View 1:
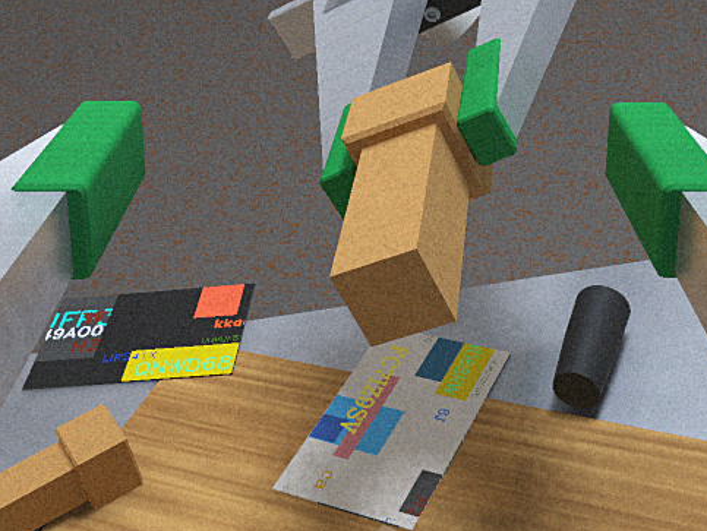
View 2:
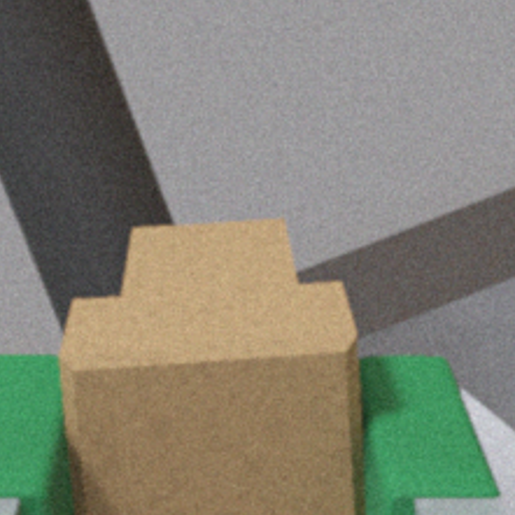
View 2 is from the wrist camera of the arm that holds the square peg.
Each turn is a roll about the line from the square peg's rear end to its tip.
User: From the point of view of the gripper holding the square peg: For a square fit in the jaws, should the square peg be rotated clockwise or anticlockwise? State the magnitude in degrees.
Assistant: 4° clockwise
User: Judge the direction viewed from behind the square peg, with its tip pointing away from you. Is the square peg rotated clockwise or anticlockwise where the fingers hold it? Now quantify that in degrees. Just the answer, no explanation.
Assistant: 4° anticlockwise
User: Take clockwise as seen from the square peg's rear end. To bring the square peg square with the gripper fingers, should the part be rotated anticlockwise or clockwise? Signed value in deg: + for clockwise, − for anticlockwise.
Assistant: 4
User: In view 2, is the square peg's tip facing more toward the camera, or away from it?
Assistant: away
